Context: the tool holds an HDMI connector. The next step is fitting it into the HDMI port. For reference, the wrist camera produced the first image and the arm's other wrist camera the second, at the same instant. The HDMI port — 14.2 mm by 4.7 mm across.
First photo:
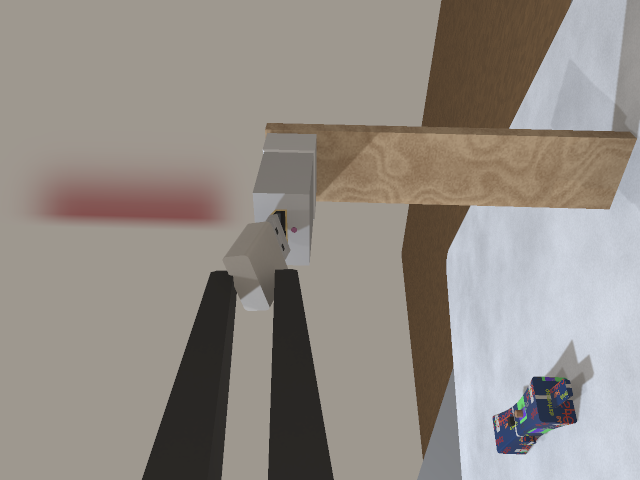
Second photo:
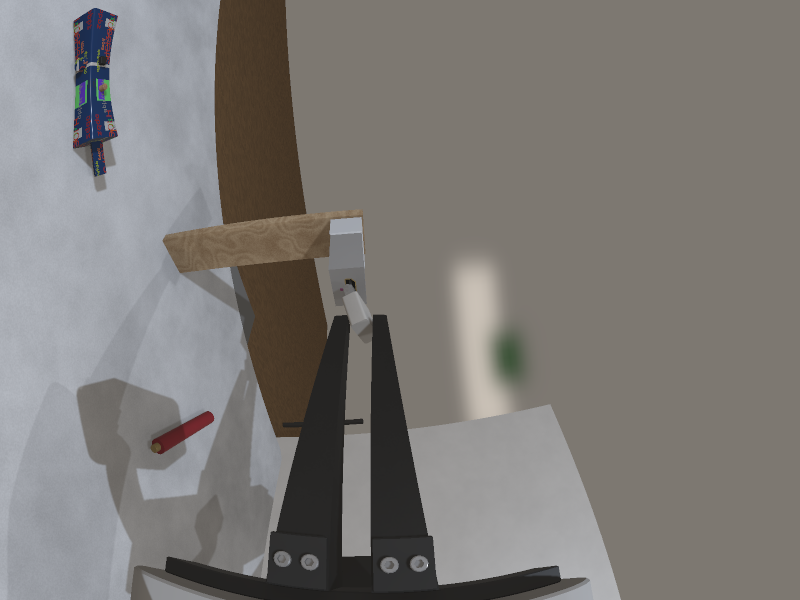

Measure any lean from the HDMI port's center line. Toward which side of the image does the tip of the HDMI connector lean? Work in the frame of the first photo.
Right
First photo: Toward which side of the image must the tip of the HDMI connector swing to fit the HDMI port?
Left
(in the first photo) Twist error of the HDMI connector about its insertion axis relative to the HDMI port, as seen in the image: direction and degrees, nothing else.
counterclockwise 18°
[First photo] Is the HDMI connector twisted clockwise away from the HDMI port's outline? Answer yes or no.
No
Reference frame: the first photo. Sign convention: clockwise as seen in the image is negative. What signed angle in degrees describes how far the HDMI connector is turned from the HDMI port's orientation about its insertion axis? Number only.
18
